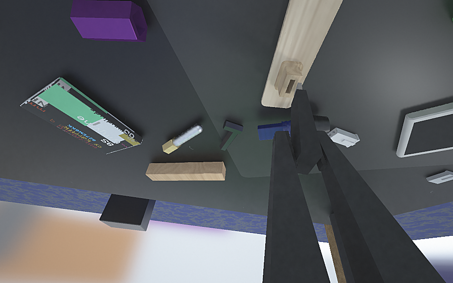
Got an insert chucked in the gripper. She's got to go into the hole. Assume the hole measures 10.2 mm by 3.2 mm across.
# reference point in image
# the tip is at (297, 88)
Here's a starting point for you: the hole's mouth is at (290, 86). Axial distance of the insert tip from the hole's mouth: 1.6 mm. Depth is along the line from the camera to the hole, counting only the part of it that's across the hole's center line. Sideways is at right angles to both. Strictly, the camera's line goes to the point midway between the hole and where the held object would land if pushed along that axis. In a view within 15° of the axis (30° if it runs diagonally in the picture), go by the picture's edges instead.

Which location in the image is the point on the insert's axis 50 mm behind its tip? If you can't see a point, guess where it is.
(303, 151)
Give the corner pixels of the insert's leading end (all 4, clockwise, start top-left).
(297, 82), (301, 82), (297, 94), (293, 94)
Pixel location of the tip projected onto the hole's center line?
(290, 88)
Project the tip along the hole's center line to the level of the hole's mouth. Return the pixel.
(297, 87)
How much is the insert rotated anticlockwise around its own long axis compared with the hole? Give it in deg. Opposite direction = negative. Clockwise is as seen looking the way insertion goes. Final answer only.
5
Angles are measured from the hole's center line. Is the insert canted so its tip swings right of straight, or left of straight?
Right
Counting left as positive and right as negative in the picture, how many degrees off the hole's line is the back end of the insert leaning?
5°
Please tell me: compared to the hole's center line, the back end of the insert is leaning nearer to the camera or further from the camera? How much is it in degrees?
Nearer, 3°
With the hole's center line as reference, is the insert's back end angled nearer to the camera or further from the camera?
Nearer
